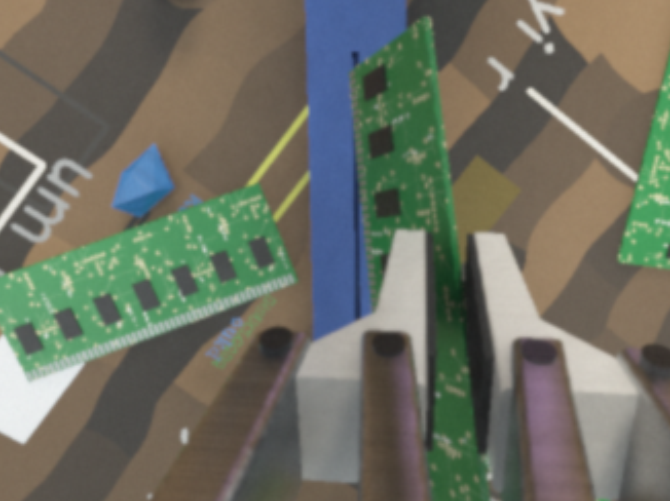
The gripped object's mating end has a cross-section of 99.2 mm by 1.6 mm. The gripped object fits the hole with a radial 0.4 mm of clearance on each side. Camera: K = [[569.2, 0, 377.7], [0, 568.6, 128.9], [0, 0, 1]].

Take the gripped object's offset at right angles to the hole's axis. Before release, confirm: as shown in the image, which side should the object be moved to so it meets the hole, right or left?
Right
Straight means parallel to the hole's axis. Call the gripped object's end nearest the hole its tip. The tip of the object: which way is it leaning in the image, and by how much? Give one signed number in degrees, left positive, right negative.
24°
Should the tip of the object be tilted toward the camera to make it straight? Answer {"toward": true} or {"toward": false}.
{"toward": true}
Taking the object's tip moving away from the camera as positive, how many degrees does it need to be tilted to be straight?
-16°
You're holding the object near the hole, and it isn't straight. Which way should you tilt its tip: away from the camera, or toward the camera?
toward
